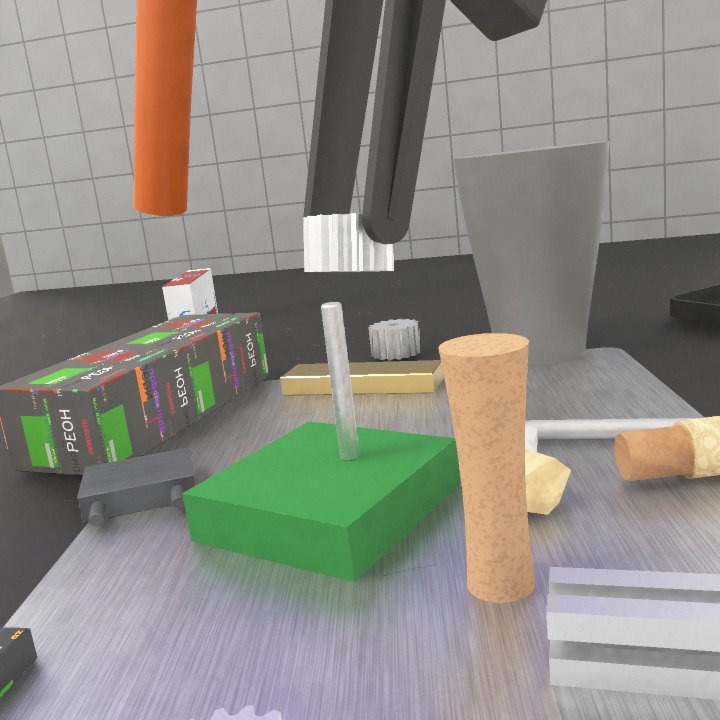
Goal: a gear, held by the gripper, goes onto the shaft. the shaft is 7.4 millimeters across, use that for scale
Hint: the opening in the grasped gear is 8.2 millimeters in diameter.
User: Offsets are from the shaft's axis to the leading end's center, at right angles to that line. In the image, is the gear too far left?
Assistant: No
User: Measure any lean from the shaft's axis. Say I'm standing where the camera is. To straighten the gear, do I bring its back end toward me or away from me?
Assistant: Toward
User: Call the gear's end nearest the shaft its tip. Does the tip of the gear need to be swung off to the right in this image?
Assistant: Yes.
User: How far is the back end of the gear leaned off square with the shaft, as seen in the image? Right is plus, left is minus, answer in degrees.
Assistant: 6°
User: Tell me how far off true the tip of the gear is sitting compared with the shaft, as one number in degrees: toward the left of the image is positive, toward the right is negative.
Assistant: 6°
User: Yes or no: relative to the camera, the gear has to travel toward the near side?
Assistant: Yes
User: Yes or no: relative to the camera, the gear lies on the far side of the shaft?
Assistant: Yes
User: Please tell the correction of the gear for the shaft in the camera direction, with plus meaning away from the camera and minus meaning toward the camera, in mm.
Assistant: -12.8 mm
